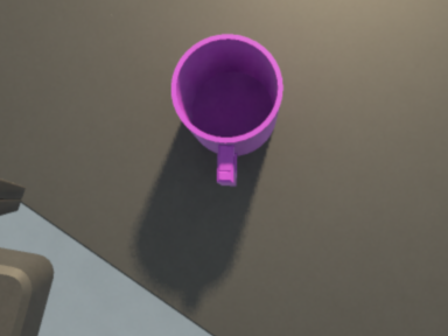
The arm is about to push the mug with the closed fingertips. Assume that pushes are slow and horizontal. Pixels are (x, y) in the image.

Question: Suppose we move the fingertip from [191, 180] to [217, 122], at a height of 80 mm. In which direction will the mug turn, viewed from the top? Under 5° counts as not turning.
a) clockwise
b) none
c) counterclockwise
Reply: b

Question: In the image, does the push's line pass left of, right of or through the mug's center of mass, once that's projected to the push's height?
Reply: Through it

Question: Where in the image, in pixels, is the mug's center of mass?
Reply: [230, 109]

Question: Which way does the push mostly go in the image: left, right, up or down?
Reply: up
